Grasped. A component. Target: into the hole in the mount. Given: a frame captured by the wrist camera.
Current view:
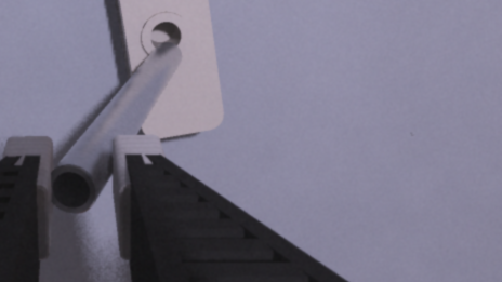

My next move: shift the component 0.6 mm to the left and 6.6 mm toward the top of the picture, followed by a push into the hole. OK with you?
No. Tilt the component's back end 15 degrees to the right, pivoting on its leading end. Then make that move, and slide it straight in.
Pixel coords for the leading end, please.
(167,56)
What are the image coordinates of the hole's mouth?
(165,36)
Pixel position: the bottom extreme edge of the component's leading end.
(166,70)
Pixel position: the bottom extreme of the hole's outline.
(165,51)
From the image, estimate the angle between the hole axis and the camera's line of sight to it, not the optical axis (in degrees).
13 degrees
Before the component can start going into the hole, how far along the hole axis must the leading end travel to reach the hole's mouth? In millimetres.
Hard to tell from nearly end-on: roughly 0 to 6 mm. A side view would settle it.
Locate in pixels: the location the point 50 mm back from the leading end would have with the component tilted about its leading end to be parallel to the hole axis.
(188,94)
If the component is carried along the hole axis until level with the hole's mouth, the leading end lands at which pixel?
(166,55)
